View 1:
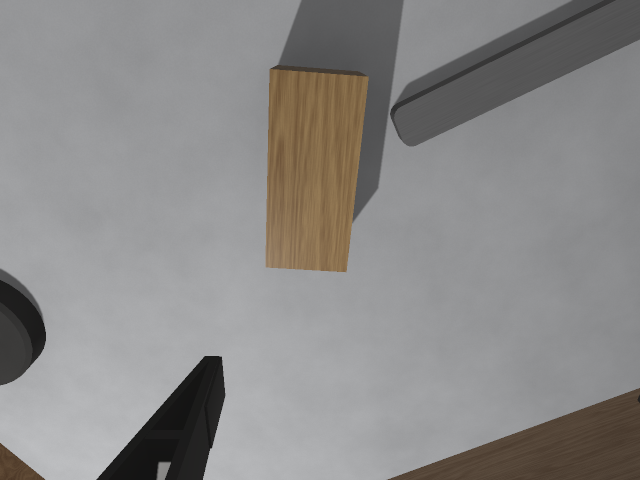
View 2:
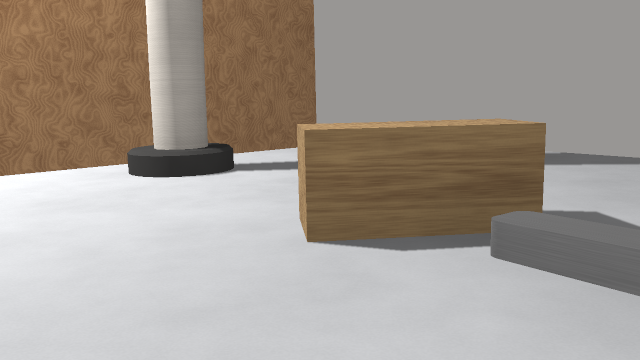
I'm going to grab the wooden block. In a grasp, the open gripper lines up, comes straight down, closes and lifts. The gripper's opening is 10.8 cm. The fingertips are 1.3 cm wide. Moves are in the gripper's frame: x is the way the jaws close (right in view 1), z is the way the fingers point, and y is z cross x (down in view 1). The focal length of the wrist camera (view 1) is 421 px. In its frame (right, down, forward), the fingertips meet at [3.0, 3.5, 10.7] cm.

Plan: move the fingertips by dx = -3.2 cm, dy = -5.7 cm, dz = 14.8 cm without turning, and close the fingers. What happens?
It's held firmly, and lifts cleanly.
